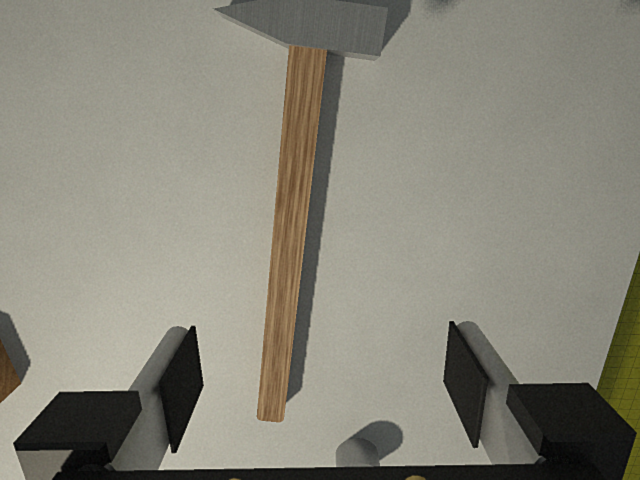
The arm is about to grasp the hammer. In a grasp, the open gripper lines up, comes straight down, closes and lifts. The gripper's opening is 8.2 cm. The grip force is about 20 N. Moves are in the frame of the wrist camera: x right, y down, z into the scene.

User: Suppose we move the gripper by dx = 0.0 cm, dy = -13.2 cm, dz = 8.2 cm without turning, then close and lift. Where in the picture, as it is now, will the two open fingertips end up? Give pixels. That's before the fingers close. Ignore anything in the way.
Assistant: (246, 68) and (398, 66)

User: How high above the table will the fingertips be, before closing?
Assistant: 1.0 cm

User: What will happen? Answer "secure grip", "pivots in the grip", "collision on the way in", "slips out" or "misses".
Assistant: secure grip

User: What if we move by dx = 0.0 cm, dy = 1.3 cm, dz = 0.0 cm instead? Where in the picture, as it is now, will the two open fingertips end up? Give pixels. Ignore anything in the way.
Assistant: (200, 395) and (445, 390)

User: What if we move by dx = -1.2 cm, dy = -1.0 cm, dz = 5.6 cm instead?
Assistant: (210, 299) and (382, 296)
